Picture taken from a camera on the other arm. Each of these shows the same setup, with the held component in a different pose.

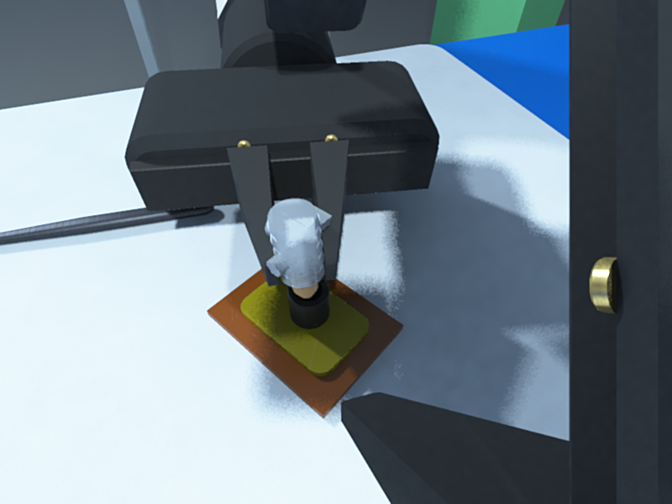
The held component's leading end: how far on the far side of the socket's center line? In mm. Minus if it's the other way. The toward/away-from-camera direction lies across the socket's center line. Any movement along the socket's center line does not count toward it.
-2

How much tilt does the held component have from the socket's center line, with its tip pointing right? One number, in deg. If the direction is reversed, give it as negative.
4

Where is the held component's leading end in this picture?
[306, 292]

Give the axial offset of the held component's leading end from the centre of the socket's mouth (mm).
1 mm

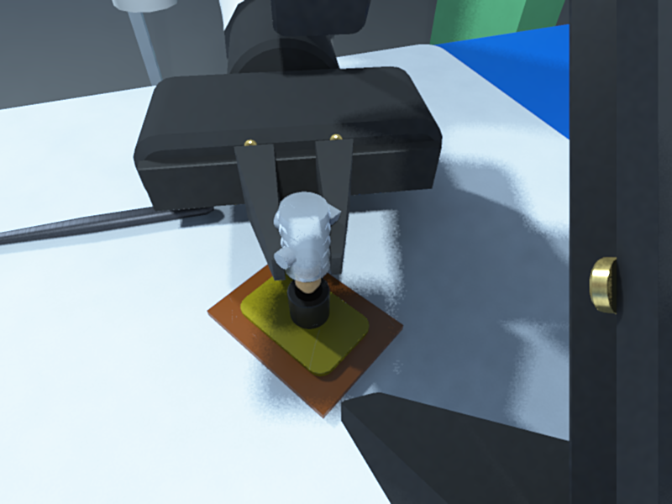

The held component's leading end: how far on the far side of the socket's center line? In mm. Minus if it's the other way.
0

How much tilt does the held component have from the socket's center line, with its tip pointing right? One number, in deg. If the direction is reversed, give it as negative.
0

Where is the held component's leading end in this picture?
[308, 287]

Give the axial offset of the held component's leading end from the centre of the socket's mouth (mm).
2 mm

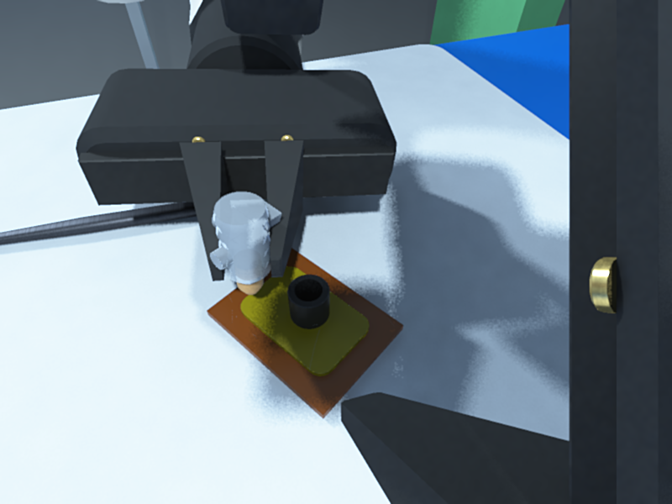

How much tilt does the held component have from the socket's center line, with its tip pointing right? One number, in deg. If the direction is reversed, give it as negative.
-3

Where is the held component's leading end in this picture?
[251, 289]

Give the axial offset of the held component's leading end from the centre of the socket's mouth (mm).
3 mm

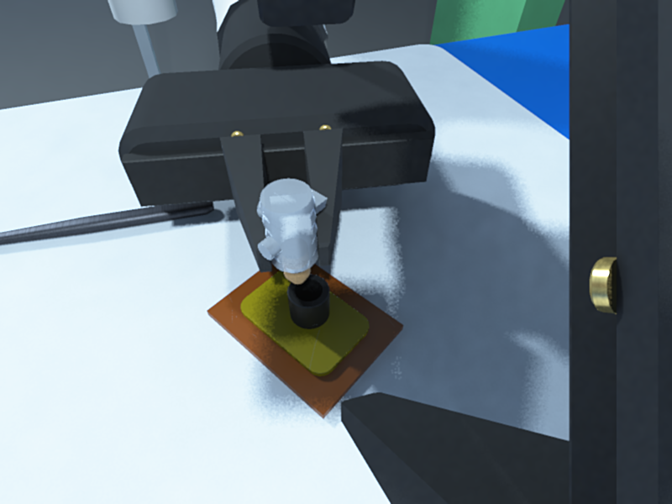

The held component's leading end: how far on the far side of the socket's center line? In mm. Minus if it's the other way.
0

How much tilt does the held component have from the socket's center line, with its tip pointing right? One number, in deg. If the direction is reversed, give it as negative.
2

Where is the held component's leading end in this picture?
[298, 278]

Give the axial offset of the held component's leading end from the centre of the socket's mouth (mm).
8 mm

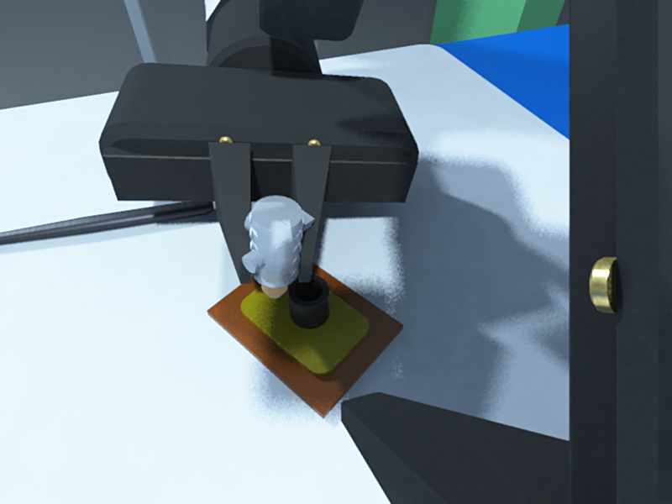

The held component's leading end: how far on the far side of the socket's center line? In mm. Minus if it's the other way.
-2

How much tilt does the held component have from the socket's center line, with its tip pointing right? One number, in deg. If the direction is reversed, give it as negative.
-7

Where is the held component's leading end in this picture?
[274, 292]

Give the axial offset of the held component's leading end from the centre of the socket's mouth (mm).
3 mm

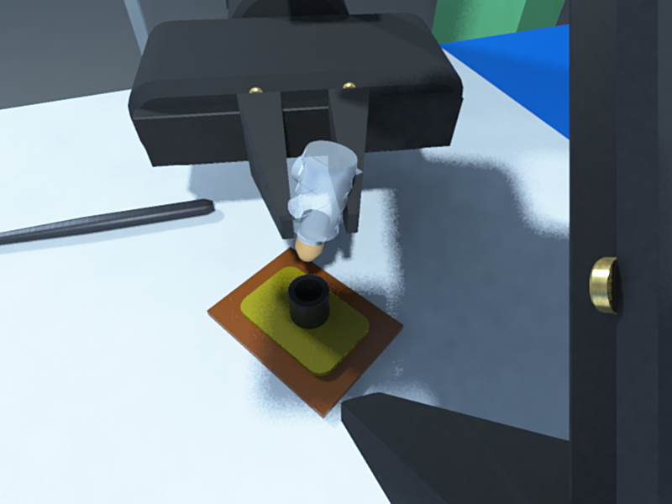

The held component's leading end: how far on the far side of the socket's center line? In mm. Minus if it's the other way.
0

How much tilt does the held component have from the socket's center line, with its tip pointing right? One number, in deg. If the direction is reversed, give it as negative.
-13

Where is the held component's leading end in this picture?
[306, 256]

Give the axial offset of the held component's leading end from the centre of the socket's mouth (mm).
19 mm

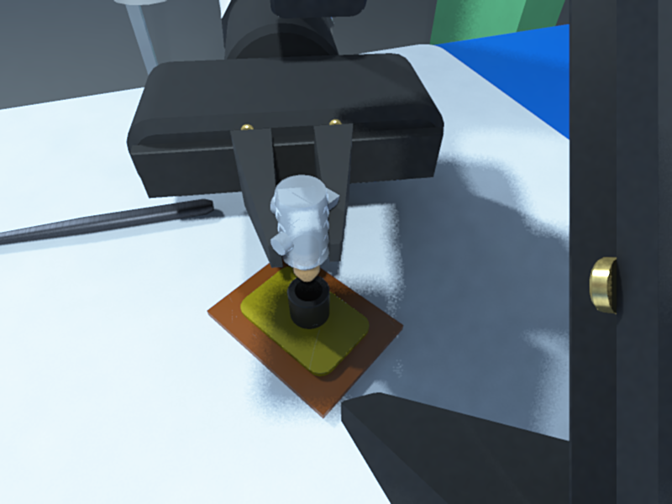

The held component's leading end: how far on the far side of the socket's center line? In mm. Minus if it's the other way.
0

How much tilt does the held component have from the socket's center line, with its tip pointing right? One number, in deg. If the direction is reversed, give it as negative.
1

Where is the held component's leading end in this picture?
[307, 275]

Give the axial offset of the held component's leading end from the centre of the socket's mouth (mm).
8 mm

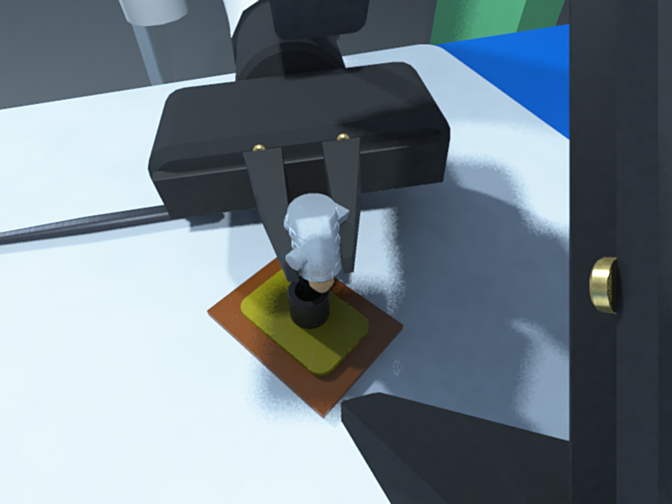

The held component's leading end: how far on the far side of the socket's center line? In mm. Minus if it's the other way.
1

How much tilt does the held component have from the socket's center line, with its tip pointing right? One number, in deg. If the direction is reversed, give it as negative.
4

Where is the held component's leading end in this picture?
[322, 287]

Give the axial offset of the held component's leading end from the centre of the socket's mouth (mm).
0 mm
